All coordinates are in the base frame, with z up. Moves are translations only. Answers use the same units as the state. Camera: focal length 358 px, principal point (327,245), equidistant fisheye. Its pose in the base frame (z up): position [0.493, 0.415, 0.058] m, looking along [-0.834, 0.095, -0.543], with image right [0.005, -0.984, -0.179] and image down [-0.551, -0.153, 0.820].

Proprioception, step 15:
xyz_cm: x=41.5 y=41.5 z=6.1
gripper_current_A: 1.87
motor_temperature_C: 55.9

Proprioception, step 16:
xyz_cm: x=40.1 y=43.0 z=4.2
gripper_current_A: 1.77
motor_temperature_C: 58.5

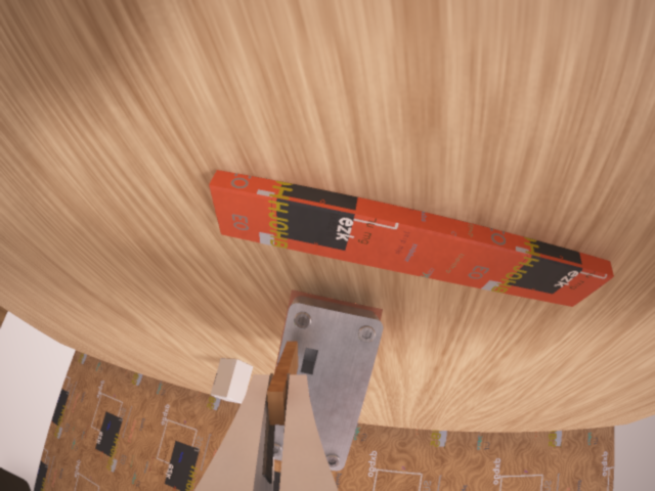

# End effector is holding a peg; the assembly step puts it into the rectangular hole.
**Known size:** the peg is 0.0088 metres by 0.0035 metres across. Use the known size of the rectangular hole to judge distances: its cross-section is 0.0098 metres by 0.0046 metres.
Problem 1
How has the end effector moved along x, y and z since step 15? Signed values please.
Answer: x=-1.4 y=1.5 z=-1.9
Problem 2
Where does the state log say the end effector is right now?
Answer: x=40.1 y=43.0 z=4.2
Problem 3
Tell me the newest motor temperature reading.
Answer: 58.5 C
